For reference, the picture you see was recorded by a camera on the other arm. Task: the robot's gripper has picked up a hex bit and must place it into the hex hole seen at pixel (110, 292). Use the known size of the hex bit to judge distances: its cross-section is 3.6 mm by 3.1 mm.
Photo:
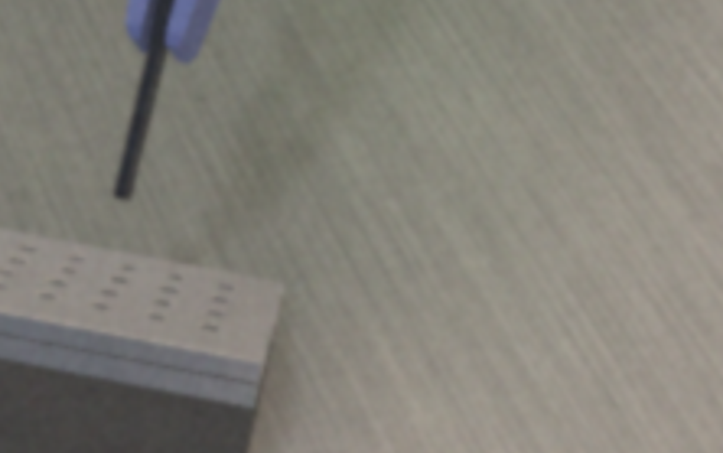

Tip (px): [120, 198]
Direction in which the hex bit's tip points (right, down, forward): [-0.25, 0.86, 0.44]
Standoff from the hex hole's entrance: 18 mm
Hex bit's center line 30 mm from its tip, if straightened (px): [147, 16]
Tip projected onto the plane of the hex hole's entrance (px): [106, 299]
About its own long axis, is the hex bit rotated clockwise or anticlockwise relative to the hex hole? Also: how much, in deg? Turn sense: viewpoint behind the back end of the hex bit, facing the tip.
Can't tell exactly from this view: probably between 57° clockwise and 14° anticlockwise. I'd look again from closer, or from another side.
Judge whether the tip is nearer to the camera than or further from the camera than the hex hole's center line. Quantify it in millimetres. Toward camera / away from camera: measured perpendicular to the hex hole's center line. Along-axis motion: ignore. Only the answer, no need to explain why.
Nearer, 5 mm
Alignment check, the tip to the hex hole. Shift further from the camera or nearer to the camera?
Further
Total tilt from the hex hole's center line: 5°
